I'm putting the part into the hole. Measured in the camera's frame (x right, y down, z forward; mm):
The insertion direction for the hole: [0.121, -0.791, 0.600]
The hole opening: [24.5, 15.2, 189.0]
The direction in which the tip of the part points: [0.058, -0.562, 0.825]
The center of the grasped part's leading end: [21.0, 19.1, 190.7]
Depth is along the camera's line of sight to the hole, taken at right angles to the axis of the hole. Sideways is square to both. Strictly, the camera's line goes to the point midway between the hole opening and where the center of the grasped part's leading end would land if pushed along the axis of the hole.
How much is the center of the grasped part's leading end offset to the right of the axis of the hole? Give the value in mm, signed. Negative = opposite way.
-3.4

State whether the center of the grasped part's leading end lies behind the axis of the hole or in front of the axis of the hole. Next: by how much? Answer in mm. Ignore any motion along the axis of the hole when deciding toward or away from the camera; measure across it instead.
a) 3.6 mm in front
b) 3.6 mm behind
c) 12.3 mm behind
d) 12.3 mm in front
b

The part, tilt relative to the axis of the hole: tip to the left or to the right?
left

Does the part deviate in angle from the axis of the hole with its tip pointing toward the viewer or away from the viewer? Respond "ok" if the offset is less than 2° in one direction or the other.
away
